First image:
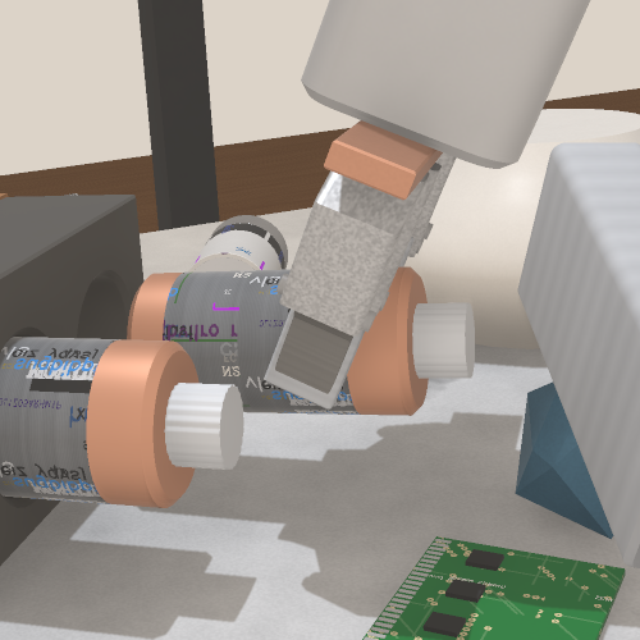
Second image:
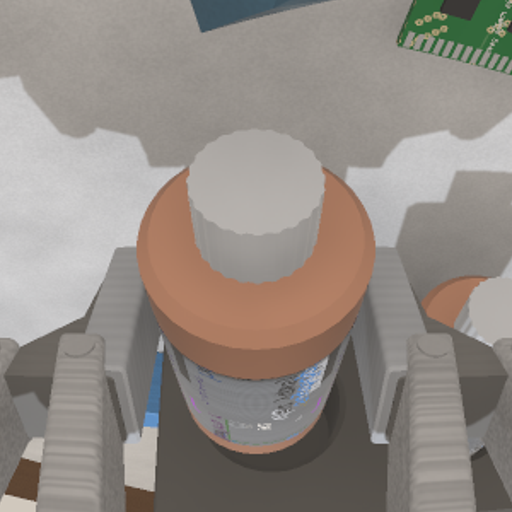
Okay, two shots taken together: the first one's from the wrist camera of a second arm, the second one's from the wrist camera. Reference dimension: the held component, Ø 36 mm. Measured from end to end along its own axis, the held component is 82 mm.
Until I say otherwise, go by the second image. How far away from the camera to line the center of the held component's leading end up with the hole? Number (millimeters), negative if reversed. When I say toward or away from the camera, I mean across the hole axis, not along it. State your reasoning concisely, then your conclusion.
The second image: leading end at (255, 386), hole at (271, 399)
The first image: leading end at (150, 341), hole at (107, 346)
Let g be the gap along the axis, d the offset away from the second image's camera, and s the offset to the right in the second image
s ≈ -4.1 mm
In the second image it looks 3.1 mm out along the axis: 0.34 g + 0.94 d + 0.04 s = 3.1
In the first image it looks 11.3 mm out along the axis: 0.92 g + 0.13 d - 0.36 s = 11.3
Solving: g = 10.7 mm, d = -0.4 mm
Answer: +0.4
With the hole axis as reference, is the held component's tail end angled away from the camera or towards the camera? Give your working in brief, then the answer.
If it were straight, the held component would be seen about 21° from end-on
It's seen about 19° from end-on
Its tail end leans 21 - 19 = 2° towards the camera, so its leading end points away from the camera
Answer: towards
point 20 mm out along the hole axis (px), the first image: (179, 348)
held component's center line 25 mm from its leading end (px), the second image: (255, 349)
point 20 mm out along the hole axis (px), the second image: (272, 371)
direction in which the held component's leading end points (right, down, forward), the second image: [0.00, 0.45, 0.89]
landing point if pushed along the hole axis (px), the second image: (256, 400)
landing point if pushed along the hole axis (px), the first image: (113, 340)
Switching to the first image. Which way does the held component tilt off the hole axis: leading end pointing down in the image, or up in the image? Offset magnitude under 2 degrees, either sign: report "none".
none
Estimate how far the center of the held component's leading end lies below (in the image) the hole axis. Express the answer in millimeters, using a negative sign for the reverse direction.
-1.7
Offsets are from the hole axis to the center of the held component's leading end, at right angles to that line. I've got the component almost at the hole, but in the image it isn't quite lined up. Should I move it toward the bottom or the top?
bottom
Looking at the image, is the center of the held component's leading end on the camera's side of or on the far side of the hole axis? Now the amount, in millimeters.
3.7 mm to the far side
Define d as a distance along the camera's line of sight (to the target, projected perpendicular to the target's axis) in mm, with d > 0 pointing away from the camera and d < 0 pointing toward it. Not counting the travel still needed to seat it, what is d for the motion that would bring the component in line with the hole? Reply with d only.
-3.7
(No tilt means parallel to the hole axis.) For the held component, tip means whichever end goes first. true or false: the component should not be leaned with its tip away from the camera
true
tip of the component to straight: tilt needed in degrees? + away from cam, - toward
-2°
